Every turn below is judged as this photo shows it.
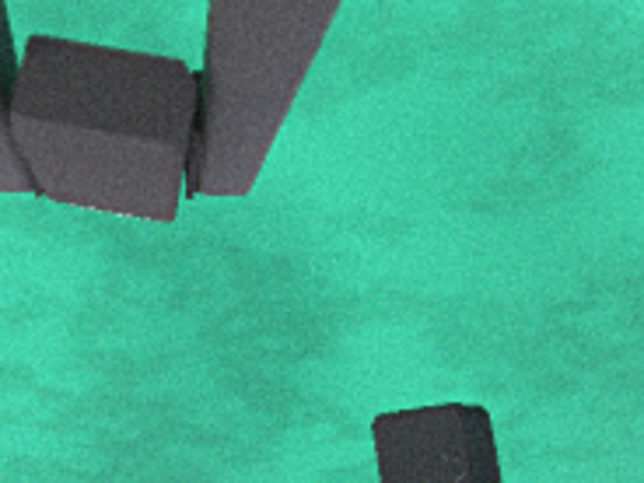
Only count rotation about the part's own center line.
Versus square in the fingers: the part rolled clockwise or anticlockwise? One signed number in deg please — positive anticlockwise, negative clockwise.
-10

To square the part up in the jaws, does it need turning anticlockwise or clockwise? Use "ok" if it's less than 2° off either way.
anticlockwise
